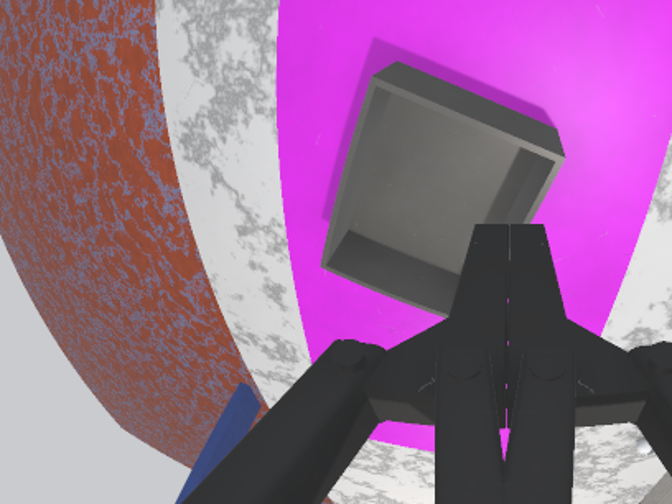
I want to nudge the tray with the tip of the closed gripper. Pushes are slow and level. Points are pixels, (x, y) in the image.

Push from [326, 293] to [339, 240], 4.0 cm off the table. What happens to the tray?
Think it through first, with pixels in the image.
In the image, it goes mostly up.
The center of mass is at [434, 197]. Projected to the push's height, it's at [428, 214].
The push's line passes left of the center of mass.
Pushing up, left of the center of mass, turns it clockwise.
Answer: It slides, and turns clockwise by about 10° (seen from above).
